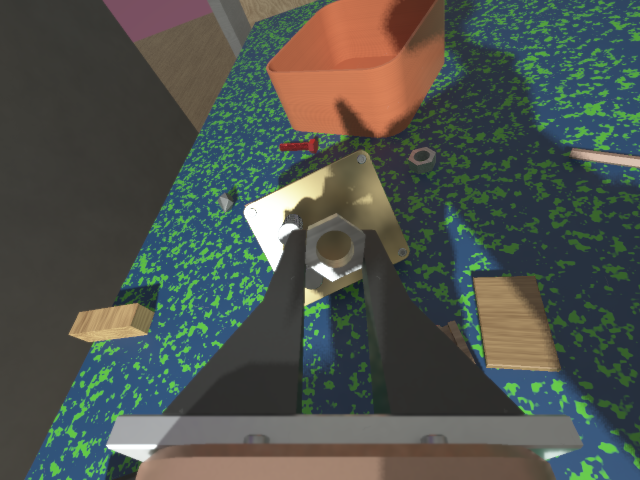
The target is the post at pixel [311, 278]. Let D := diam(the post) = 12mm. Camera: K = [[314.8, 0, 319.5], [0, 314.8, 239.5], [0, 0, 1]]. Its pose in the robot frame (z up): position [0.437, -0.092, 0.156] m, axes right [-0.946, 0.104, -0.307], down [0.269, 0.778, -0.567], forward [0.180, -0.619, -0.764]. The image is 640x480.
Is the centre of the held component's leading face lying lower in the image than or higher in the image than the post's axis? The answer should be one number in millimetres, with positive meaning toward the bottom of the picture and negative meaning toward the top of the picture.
-25.5
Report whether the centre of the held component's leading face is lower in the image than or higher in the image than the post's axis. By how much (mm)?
Higher, 25.5 mm
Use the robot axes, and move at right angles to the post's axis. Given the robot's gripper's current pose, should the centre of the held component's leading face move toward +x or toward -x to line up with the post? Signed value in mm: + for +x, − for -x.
14.6
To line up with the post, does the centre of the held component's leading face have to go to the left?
Yes
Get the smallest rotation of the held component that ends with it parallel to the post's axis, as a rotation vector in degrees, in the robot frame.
[0, -2, 2]
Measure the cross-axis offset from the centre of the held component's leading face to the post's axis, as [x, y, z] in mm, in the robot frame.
[14.6, 16.1, -15.3]
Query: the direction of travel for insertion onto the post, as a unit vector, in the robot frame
[0.17, -0.75, -0.63]
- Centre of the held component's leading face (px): (333, 243)
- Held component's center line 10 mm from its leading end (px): (334, 249)
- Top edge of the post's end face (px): (311, 267)
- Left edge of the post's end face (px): (300, 278)
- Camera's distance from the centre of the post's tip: 15.8 cm
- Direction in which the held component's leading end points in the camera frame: [0.00, -0.19, 0.98]
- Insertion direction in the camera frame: [-0.04, -0.18, 0.98]
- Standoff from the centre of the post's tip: 38.8 mm
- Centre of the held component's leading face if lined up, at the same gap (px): (313, 309)
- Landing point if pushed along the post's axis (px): (326, 227)
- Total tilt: 2°
